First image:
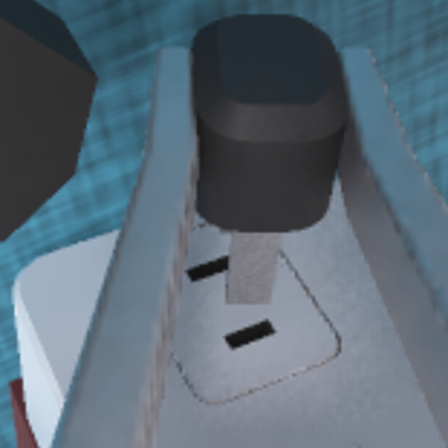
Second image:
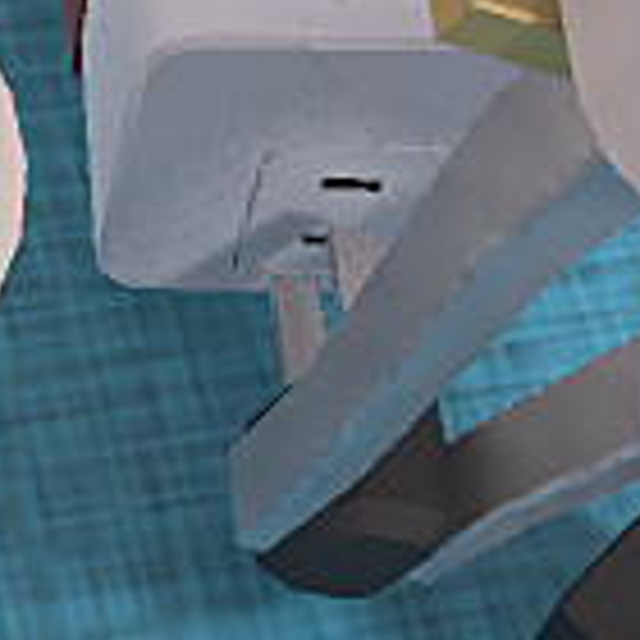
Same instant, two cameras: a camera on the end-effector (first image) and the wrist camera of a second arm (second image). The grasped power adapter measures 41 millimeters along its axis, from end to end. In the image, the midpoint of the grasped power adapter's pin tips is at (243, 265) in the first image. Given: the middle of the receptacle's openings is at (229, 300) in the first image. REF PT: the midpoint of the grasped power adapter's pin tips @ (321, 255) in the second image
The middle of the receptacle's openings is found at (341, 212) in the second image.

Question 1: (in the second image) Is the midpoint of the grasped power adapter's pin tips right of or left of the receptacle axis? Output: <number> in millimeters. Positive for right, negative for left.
-3.1
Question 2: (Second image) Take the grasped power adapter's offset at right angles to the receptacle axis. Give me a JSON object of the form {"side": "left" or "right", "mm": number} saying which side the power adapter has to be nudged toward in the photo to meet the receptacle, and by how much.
{"side": "right", "mm": 3.1}
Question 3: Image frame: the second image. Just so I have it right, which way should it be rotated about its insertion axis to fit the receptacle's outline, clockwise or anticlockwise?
Anticlockwise
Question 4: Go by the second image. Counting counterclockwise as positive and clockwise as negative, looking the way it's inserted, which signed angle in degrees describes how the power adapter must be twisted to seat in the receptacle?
23°
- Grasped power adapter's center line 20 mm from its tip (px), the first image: (254, 175)
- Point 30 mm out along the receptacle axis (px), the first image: (244, 164)
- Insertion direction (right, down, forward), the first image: [0.00, 0.74, 0.67]
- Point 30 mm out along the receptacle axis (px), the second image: (368, 432)
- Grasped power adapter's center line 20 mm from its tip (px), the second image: (338, 401)
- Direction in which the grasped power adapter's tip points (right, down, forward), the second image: [-0.03, -0.86, 0.51]
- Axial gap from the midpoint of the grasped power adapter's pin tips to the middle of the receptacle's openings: 5.1 mm
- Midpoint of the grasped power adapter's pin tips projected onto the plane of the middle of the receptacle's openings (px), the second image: (317, 219)
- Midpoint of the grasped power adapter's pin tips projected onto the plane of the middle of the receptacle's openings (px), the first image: (240, 286)
